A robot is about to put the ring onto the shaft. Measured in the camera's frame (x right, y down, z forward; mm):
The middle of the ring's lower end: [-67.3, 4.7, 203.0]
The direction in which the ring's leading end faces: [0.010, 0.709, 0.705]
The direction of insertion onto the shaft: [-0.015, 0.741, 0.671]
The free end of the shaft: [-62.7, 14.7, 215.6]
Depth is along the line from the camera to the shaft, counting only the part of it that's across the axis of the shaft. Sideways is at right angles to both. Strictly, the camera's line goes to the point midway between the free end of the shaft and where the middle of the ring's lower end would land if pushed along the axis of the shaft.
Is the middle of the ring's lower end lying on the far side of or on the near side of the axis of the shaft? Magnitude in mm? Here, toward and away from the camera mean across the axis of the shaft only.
0.6 mm to the near side
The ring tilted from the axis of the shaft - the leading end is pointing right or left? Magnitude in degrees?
2.4° right
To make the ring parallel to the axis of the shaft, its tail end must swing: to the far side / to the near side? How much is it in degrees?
1.9° to the far side
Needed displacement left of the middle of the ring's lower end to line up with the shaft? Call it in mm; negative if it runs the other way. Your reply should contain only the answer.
-5.5
